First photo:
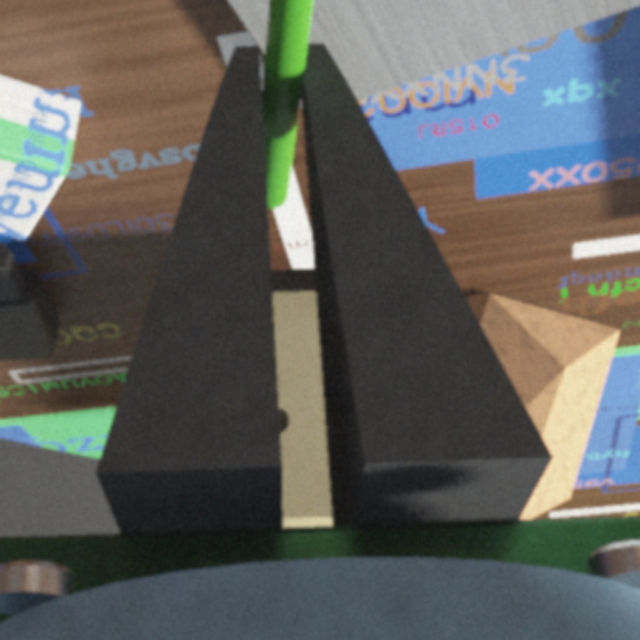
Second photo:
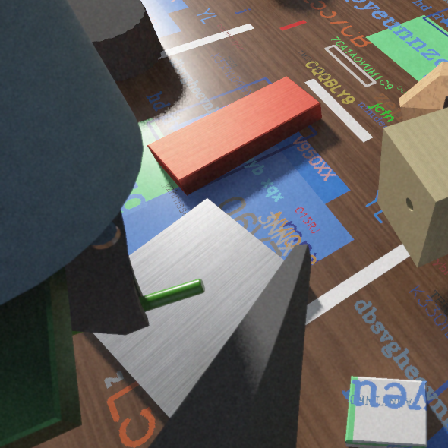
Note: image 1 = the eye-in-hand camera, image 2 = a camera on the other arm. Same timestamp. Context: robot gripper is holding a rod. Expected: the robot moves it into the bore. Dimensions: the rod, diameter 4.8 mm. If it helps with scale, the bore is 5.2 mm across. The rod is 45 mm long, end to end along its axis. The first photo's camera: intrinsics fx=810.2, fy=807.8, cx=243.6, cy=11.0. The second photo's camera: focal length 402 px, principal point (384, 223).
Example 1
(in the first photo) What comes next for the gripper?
Swing the rod's back end 5° to the left, pivoting on its leading end. Then push it straight in.
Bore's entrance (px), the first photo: (276, 420)
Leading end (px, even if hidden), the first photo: (270, 196)
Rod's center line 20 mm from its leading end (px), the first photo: (280, 96)
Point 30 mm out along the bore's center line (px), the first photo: (274, 347)
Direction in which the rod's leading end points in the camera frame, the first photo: [-0.04, 0.76, 0.65]
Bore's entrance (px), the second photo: (409, 204)
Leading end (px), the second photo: (202, 285)
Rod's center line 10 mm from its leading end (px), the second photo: (168, 296)
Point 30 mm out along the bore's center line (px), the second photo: (333, 234)
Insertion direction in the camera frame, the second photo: [0.89, -0.35, 0.30]
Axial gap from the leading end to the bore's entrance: 73.4 mm
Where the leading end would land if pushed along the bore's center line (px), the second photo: (409, 204)
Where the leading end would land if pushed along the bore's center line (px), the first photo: (275, 420)
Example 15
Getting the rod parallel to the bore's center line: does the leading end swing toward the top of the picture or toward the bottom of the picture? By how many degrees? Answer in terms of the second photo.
4° up
